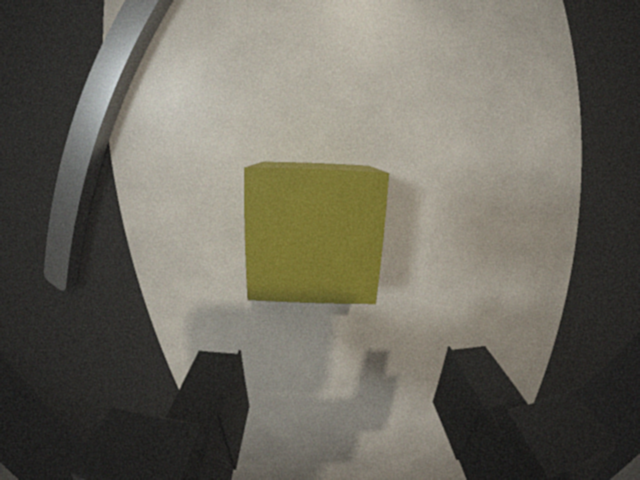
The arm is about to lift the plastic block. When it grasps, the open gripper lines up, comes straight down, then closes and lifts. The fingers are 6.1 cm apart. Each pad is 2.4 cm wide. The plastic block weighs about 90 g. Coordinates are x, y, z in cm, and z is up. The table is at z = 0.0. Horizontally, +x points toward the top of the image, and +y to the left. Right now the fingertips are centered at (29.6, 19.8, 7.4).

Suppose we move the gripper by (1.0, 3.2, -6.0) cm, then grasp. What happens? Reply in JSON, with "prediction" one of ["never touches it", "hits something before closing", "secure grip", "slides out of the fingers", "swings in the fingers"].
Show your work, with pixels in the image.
Open fingertips: (202, 274) and (331, 276)
Their height above the table: 1.4 cm
Way in: a finger hits the plastic block at (335, 303).
Answer: {"prediction": "hits something before closing"}
